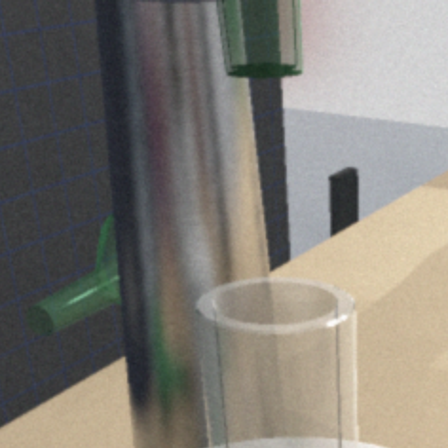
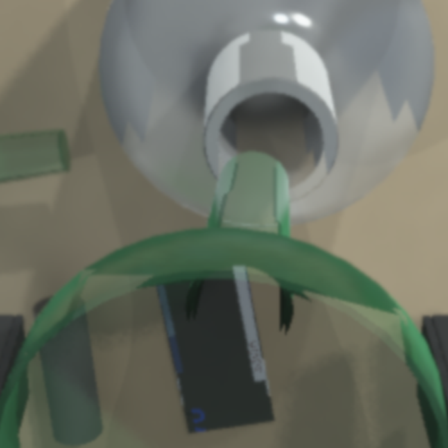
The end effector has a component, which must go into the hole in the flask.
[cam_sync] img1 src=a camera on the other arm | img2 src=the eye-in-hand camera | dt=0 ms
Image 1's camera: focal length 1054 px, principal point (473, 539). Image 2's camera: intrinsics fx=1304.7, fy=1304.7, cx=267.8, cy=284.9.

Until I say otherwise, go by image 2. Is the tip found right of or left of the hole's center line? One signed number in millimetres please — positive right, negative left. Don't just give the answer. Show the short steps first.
Tip at (253, 184), hole at (271, 143)
Gap along the axis ≈ 31.6 mm
Pushed straight in, it lands at (252, 117)
Its miss has a component of 18.0 px left
Scale that way ≈ 5.65 px/mm
Offset = 18.0 / 5.65 = 3.2 mm
Final answer: -3.2
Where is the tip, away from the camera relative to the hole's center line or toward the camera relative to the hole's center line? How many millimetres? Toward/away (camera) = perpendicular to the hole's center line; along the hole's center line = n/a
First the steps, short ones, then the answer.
Image 2: tip at (253, 184), hole at (271, 143)
Image 1: tip at (264, 73), hole at (275, 302)
Let g be the gap along the axis, d the offset away from image 2's camera, and s the offset to the right in image 2
s ≈ -3.2 mm
In image 2 it looks 6.2 mm out along the axis: 0.34 g + 0.94 d + 0.02 s = 6.2
In image 1 it looks 31.7 mm out along the axis: 0.94 g - 0.27 d - 0.2 s = 31.7
Solving: g = 31.7 mm, d = -4.8 mm
Final answer: Toward, 4.8 mm
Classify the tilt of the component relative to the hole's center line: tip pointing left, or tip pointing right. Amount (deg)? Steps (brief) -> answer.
Tip at (253, 184)
50 mm back along its center line: (236, 337)
If it were straight, that would be at (256, 340)
The difference has a component of 20.0 px left
At about 8.33 px/mm, that's 20.0 / 8.33 = 2.4 mm
Its rear end leans asin(2.4 / 50) = 3° that way, so its tip points right
Final answer: Right, 3°
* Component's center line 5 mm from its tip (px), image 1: (261, 34)
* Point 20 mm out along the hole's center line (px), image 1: (268, 167)
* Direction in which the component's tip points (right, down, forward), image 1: [-0.01, 0.86, 0.51]
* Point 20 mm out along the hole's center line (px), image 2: (273, 185)
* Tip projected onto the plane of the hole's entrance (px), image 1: (277, 289)
